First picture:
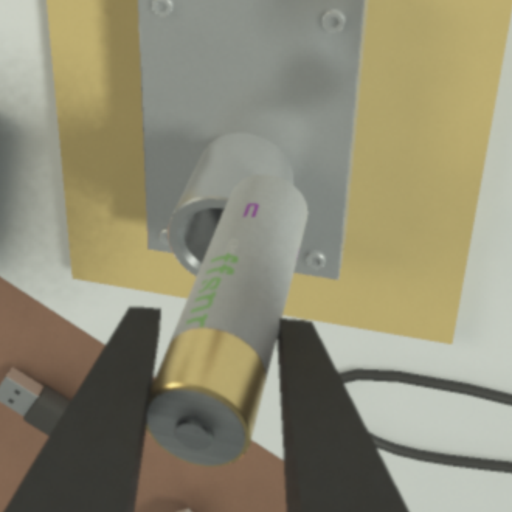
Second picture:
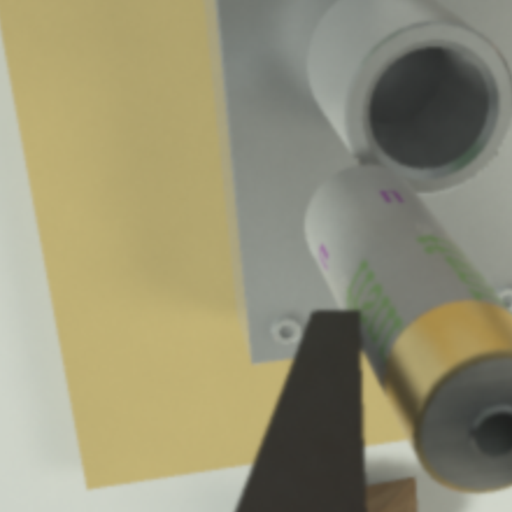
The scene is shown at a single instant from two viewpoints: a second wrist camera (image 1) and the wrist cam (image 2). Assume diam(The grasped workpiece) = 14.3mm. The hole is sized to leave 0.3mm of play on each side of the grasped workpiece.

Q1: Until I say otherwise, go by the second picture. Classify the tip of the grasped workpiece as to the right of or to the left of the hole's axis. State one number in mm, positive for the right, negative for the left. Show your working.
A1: Tip at x=362, y=220, hole at x=431, y=111
Gap along the axis ≈ 2.4 mm
Pushed straight in, it lands at x=358, y=213
Its miss has a component of 71.8 px to the left
Scale that way ≈ 8.07 px/mm
Offset = 71.8 / 8.07 = 8.9 mm
=> -8.9

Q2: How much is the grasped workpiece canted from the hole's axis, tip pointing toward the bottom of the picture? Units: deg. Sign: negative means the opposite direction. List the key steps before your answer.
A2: Tip at x=362, y=220
50 mm back along its center line: x=494, y=426
If it were straight, that would be at x=489, y=426
The difference has a component of 0.2 px toward the top of the picture
At about 10.12 px/mm, that's 0.2 / 10.12 = 0.0 mm
Its back end leans asin(0.0 / 50) = 0° that way
=> 0

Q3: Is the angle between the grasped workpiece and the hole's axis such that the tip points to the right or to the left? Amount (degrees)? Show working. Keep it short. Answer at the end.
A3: Tip at x=362, y=220
50 mm back along its center line: x=494, y=426
If it were straight, that would be at x=489, y=426
The difference has a component of 5.3 px to the right
At about 11.28 px/mm, that's 5.3 / 11.28 = 0.5 mm
Its back end leans asin(0.5 / 50) = 1° that way, so its tip points to the left
=> 1° left

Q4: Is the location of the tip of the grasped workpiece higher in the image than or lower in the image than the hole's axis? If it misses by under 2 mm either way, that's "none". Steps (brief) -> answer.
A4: Tip at x=362, y=220, hole at x=431, y=111
Gap along the axis ≈ 2.4 mm
Pushed straight in, it lands at x=358, y=213
Its miss has a component of 97.2 px toward the bottom of the picture
Scale that way ≈ 8.0 px/mm
Offset = 97.2 / 8.0 = 12.2 mm
=> Lower
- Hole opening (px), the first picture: x=219, y=243
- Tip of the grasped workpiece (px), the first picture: x=268, y=207
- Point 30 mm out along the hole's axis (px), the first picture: x=176, y=356
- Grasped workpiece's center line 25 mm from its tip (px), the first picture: x=238, y=298
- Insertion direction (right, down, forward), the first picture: [0.25, -0.43, 0.87]
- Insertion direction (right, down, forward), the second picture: [-0.21, -0.47, 0.86]
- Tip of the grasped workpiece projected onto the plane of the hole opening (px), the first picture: x=270, y=199

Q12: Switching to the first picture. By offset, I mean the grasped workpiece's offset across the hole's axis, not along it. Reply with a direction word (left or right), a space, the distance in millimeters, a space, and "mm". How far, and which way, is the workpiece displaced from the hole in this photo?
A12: right 6.3 mm

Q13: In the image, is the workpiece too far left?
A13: No
